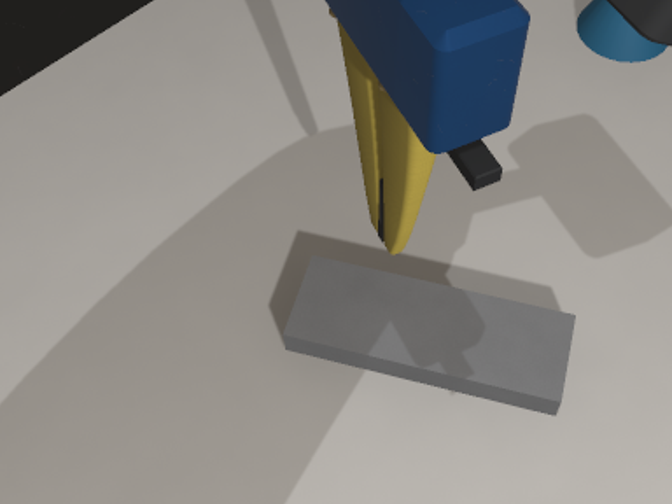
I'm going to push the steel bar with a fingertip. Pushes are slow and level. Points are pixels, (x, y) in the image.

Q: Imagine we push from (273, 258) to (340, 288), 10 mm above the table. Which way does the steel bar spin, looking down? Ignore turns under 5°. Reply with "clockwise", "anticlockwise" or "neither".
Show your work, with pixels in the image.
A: In the image, it goes mostly right.
The center of mass is at (429, 332).
The push's line passes through the center of mass.
Pushing right, through the center of mass, slides it with almost no turn.
Answer: neither
